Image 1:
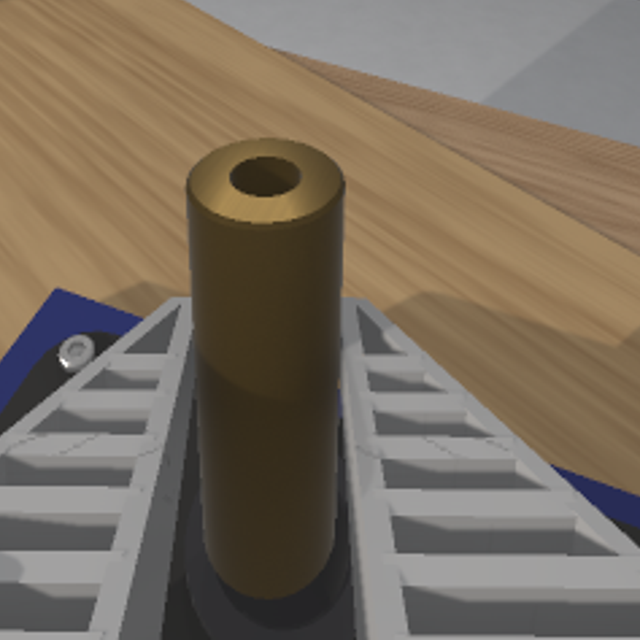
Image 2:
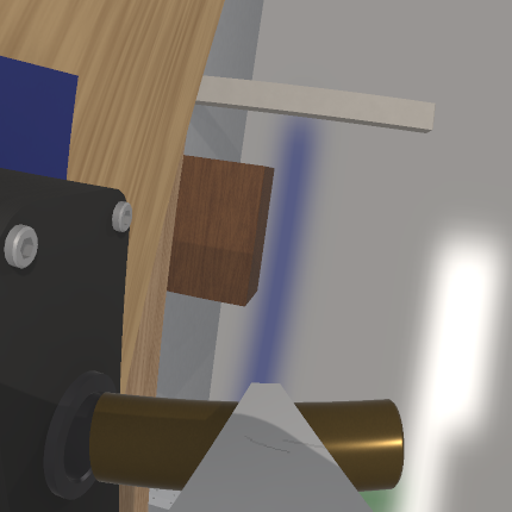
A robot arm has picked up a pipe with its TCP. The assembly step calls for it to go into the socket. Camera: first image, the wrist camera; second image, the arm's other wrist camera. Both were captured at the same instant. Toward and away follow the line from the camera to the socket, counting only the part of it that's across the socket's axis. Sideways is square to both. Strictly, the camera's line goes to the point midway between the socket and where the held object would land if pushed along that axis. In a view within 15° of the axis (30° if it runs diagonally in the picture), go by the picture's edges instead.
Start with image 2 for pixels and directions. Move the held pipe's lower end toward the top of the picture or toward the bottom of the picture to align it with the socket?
down

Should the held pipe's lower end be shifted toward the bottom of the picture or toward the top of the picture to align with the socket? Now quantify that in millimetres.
1.0 mm down

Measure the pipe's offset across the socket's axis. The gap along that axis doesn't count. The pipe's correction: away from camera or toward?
Away from the camera.

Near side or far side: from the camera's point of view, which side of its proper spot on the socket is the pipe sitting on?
Near side

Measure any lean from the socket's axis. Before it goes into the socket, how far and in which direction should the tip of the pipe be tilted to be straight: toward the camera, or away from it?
4° away from the camera

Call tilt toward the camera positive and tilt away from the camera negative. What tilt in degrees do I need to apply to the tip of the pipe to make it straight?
-4°

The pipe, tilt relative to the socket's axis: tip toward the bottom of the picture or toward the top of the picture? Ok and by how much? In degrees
11° down

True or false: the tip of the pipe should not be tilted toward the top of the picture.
False
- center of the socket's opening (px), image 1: [283, 536]
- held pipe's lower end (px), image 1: [269, 522]
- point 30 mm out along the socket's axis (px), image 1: [295, 402]
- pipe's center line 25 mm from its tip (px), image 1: [267, 369]
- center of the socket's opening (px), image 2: [88, 437]
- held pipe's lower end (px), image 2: [104, 437]
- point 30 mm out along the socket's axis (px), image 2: [248, 481]
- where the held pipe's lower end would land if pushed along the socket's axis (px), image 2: [87, 431]
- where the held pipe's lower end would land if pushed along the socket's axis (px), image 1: [268, 535]

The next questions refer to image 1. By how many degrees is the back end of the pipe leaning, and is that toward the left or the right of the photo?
4°, toward the left.

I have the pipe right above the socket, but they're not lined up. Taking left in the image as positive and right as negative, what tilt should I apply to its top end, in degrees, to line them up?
-4°
